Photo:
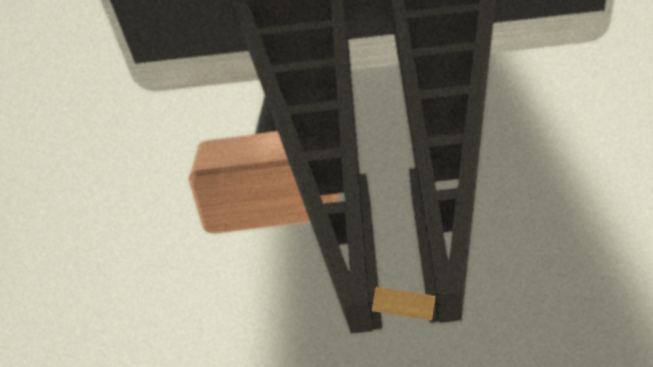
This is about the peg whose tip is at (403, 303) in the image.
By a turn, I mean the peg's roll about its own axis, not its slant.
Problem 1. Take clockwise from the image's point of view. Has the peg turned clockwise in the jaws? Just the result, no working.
yes
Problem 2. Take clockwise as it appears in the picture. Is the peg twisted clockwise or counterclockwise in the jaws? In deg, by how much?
clockwise, 16 deg
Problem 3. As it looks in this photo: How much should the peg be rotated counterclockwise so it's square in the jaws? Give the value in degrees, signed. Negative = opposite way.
16
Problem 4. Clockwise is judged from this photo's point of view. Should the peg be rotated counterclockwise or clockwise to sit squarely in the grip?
counterclockwise
